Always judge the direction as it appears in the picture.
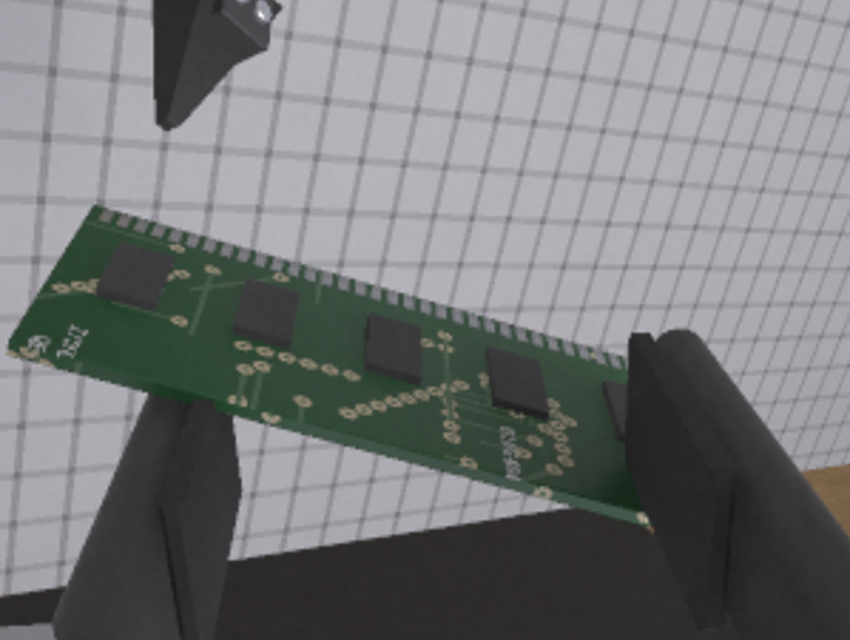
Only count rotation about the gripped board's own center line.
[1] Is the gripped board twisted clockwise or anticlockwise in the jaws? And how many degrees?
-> Clockwise, 21 degrees

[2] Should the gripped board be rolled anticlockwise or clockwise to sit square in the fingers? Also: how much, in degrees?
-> Anticlockwise, 21 degrees
